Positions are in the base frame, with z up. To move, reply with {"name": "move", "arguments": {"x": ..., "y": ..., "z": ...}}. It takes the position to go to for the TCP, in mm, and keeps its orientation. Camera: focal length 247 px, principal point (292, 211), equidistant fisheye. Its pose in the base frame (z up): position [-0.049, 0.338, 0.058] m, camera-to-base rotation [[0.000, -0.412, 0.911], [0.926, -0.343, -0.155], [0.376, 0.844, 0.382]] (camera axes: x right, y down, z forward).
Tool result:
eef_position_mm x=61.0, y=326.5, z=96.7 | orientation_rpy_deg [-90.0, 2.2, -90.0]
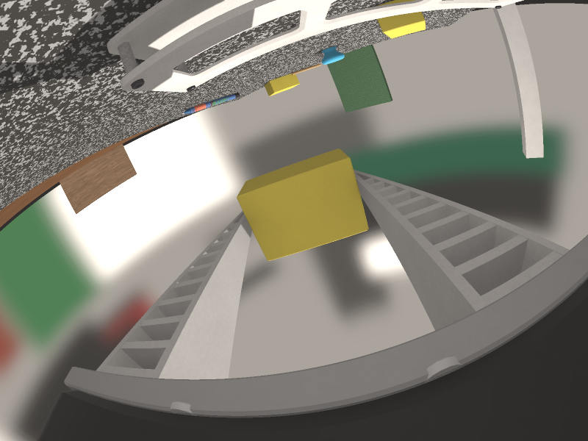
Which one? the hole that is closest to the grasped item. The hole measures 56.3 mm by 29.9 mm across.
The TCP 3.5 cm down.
{"name": "move", "arguments": {"x": 61.0, "y": 326.5, "z": 61.7}}
